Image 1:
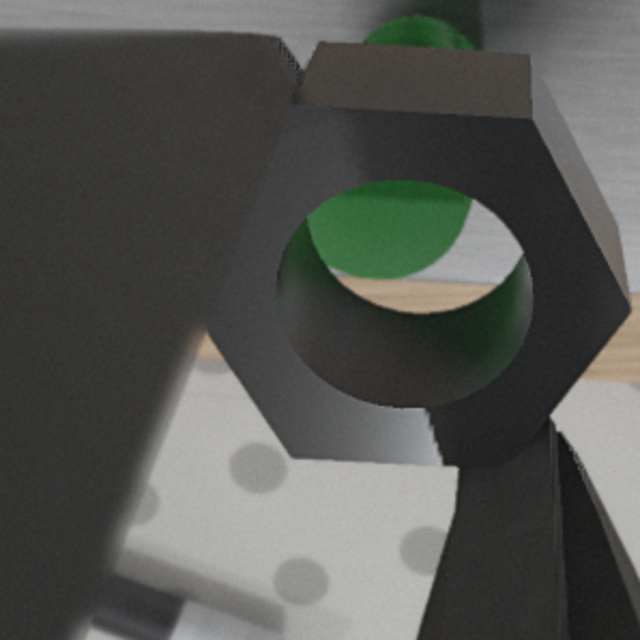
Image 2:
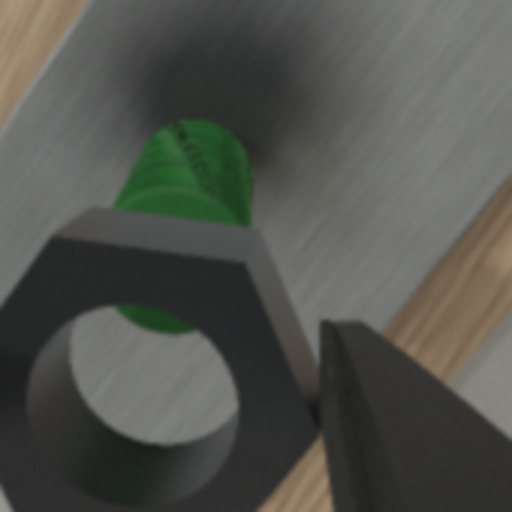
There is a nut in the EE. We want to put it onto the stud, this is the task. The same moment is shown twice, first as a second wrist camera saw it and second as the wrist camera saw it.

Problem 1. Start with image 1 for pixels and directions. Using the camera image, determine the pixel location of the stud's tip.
(377, 196)
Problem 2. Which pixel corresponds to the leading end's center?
(419, 213)
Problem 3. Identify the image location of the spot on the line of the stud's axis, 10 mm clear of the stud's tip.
(367, 226)
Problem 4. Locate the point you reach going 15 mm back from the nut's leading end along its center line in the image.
(406, 287)
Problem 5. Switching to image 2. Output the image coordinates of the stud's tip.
(172, 263)
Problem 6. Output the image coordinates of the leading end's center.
(161, 357)
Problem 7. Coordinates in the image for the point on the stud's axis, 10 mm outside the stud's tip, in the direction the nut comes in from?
(166, 287)
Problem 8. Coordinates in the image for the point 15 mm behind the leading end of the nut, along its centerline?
(135, 402)
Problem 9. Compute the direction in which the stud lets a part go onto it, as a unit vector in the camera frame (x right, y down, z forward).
[0.00, -0.30, 0.95]
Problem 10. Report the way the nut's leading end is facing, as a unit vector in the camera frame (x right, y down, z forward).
[0.09, -0.25, 0.96]
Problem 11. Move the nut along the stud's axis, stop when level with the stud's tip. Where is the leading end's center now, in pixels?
(171, 312)
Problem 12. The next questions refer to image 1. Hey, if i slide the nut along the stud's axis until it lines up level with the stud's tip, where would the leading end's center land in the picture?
(430, 166)
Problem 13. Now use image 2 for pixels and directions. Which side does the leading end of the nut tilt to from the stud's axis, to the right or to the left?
right
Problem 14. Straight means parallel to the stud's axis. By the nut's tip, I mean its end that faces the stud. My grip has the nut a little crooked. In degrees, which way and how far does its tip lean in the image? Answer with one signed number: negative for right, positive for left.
-6°
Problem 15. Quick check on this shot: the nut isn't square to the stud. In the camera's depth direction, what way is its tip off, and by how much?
Away from the camera, 2°
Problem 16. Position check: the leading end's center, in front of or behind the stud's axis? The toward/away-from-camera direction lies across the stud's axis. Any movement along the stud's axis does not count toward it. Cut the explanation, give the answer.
behind
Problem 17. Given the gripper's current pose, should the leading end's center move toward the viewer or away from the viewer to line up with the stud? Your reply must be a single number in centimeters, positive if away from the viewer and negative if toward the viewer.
-0.63
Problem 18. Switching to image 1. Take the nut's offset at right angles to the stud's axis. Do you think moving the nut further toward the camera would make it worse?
Yes
